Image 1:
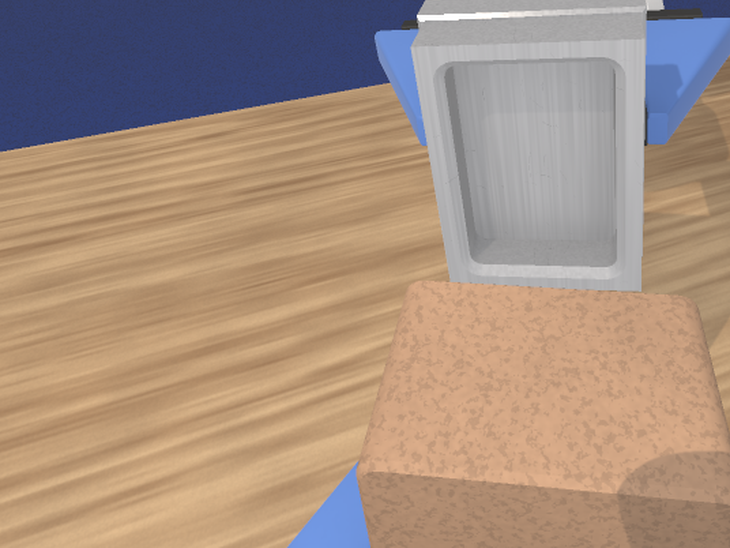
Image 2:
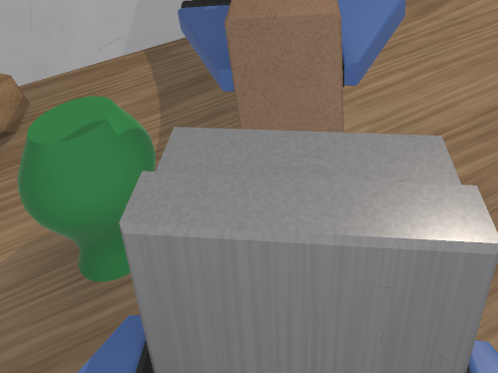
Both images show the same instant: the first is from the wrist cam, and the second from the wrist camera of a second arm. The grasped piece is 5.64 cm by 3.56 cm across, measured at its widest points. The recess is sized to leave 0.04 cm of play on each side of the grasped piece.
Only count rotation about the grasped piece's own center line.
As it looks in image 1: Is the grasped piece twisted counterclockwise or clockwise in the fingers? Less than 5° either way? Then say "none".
none

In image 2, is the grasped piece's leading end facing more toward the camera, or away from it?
toward

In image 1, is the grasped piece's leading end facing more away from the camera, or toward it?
away
